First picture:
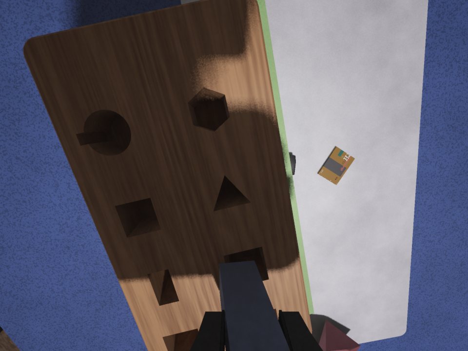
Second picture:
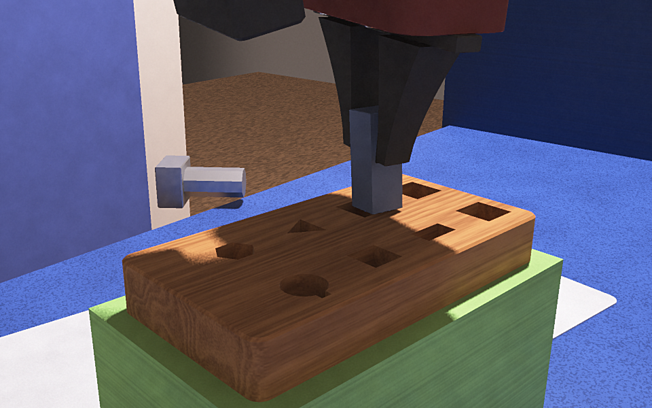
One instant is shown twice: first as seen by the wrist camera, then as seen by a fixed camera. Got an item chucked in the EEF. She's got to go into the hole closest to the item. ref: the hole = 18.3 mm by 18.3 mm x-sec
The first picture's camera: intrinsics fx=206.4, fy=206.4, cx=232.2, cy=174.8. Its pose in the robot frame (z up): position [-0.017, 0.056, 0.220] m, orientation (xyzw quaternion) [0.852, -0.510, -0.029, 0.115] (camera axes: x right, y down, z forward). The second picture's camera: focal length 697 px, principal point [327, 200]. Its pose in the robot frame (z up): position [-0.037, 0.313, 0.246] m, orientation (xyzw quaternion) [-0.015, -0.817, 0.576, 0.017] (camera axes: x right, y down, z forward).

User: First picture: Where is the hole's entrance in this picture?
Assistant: [246, 267]
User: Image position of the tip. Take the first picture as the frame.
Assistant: [236, 277]
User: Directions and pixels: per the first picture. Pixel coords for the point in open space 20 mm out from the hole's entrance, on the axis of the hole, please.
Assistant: [253, 302]
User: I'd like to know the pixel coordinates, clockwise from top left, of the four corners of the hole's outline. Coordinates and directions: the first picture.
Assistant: [223, 255], [262, 246], [269, 279], [232, 288]
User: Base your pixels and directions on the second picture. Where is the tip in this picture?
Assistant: [377, 207]
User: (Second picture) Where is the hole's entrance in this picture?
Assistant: [363, 207]
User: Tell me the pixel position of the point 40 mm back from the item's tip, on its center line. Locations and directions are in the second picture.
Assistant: [375, 120]
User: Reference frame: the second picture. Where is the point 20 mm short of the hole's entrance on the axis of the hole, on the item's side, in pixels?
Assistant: [365, 165]
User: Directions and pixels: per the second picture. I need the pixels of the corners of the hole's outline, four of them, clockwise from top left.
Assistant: [335, 206], [363, 197], [392, 207], [364, 217]
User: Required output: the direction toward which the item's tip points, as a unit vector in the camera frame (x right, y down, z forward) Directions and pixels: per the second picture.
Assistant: [0.04, 0.96, 0.28]
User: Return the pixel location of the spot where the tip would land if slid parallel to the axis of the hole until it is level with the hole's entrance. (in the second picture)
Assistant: [377, 208]
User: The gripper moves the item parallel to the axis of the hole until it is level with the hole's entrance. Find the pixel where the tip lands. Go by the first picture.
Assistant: [236, 275]
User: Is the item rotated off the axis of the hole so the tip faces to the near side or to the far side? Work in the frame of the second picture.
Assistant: near side
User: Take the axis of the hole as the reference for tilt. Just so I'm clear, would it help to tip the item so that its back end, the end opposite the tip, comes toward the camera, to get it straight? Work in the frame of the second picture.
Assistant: Yes
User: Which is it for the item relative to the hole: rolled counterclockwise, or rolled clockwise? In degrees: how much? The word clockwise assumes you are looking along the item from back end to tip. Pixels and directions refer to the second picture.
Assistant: clockwise, 13°
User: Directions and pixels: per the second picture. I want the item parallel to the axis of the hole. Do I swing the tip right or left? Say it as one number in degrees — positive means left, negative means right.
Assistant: 3
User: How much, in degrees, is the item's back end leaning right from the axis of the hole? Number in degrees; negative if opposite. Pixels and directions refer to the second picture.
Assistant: -3
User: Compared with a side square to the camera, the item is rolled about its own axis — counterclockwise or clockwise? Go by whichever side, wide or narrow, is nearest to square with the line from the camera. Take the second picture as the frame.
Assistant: counterclockwise
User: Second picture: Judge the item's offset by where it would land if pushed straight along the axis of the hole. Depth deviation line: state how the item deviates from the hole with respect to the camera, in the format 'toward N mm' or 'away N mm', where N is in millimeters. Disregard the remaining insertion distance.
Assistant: toward 1.5 mm
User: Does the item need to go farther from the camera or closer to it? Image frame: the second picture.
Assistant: Farther from the camera, by 1.5 mm.
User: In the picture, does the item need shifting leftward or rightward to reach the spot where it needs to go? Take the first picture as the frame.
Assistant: It needs shifting rightward.
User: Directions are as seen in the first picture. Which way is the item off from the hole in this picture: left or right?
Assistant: left
